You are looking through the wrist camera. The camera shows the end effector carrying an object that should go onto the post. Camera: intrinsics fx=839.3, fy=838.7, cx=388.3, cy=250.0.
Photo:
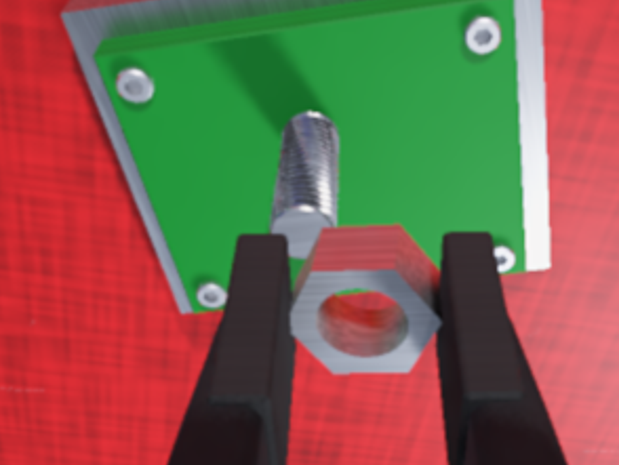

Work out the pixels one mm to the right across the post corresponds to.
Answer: 6.8
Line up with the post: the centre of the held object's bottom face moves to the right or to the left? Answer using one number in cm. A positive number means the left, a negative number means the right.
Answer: 0.92
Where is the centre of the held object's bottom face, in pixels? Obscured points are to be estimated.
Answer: (369,276)
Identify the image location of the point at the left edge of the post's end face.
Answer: (269,233)
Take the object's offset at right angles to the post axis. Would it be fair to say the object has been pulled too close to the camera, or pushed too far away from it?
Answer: pulled
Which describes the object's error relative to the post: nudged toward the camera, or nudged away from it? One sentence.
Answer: It's nudged toward the camera.
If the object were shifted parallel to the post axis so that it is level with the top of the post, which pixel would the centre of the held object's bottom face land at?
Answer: (368,186)
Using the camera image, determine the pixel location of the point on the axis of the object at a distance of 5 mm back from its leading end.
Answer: (365,303)
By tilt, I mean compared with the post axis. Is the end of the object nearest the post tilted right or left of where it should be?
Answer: right
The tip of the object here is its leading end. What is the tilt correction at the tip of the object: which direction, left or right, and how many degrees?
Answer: Left, 6°
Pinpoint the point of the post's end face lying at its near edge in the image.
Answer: (302,208)
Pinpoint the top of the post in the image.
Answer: (302,234)
